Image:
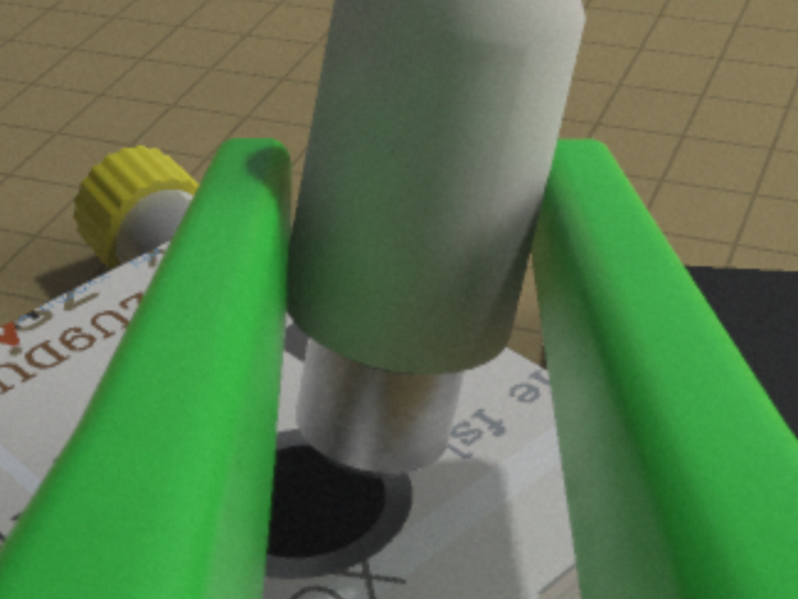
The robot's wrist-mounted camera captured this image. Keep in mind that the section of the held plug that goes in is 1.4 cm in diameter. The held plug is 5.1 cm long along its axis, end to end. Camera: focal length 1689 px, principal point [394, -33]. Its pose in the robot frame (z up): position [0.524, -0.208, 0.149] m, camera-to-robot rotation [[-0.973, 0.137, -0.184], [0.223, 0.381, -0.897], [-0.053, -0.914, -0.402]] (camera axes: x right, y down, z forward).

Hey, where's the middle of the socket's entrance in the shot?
[304, 499]

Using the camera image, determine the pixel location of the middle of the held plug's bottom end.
[368, 443]

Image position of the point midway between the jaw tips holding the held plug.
[412, 203]

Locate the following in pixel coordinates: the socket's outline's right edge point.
[385, 490]

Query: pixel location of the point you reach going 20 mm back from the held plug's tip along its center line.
[409, 247]

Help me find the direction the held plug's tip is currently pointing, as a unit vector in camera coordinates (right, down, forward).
[-0.18, 0.93, 0.32]

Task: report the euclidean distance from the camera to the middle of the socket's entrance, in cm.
15.9 cm

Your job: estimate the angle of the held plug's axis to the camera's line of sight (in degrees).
56

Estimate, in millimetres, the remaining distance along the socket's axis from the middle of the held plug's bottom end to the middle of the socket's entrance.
4.6 mm

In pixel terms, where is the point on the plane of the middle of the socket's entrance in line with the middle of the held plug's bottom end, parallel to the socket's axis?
[371, 484]

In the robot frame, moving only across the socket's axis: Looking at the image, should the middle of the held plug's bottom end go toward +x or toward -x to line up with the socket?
+x

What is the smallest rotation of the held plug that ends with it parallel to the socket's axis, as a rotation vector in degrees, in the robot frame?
[-2, 14, 0]

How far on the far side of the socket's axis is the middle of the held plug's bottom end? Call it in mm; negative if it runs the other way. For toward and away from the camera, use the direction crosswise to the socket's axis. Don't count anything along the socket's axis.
1.0

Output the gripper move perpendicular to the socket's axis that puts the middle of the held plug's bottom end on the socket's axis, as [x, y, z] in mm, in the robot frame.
[6.2, 0.2, 0.0]

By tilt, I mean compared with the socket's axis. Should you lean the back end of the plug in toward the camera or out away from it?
toward

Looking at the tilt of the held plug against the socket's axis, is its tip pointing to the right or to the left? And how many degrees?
14 degrees left

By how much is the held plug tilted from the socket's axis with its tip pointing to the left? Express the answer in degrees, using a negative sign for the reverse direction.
14
